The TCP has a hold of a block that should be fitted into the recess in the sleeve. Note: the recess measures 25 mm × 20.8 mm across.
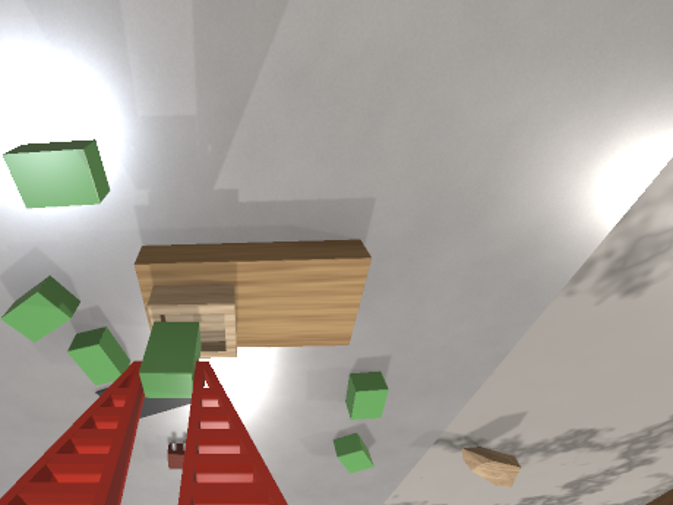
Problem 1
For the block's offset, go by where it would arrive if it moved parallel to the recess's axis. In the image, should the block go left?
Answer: No
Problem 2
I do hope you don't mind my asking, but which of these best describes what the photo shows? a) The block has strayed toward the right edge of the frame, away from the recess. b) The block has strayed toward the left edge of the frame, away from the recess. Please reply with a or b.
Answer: b
